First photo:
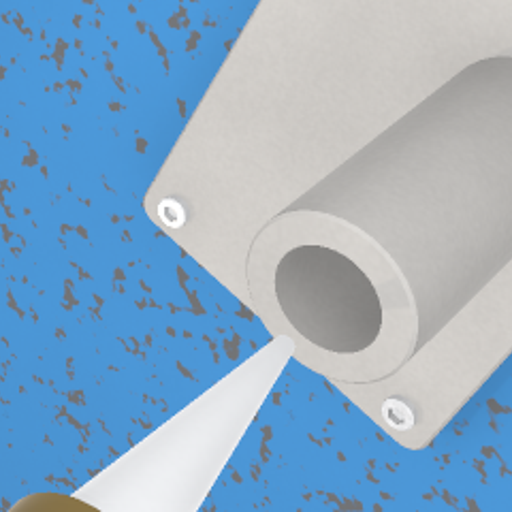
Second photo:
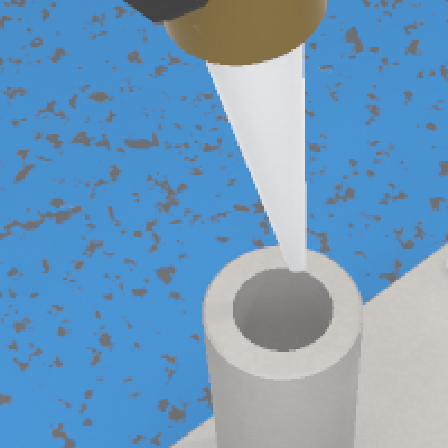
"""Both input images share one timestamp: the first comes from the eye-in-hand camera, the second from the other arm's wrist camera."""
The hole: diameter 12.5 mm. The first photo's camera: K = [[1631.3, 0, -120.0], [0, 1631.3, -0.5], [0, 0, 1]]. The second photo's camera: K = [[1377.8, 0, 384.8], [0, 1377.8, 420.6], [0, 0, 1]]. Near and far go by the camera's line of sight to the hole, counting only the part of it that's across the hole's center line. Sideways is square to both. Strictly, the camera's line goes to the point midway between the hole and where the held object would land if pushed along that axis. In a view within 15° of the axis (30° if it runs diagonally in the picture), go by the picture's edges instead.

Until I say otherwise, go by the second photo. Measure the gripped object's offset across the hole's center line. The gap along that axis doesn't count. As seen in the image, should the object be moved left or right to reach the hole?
Left

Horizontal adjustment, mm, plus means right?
-1.8 mm
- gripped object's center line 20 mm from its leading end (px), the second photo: (275, 156)
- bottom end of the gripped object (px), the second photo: (297, 265)

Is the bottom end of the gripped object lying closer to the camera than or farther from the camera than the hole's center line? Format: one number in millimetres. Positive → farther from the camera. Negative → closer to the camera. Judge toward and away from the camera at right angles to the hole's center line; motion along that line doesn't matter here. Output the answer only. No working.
1.8

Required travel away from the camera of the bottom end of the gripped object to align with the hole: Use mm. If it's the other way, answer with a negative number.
-1.8
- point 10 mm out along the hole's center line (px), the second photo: (282, 261)
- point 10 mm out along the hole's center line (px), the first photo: (277, 342)
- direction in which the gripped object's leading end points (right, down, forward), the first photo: [0.60, -0.31, 0.74]
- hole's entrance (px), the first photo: (327, 299)
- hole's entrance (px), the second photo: (283, 308)
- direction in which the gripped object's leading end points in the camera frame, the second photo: [0.06, 0.49, 0.87]

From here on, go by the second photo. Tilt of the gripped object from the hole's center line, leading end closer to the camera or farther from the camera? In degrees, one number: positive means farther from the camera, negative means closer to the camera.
-0.5
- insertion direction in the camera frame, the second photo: [-0.05, 0.49, 0.87]

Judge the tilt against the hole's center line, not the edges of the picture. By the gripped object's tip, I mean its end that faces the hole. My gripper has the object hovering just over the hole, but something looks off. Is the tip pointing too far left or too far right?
Too far right.

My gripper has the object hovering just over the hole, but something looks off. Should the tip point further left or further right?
Further left.
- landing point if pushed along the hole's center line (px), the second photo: (297, 296)
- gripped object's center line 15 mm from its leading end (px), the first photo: (220, 416)
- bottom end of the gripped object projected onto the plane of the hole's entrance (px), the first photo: (317, 315)
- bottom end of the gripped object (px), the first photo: (285, 344)

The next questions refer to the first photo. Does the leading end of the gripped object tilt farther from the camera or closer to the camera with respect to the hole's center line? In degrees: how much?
5.3° farther

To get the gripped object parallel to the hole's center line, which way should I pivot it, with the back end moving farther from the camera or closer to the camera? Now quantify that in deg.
5.3° farther
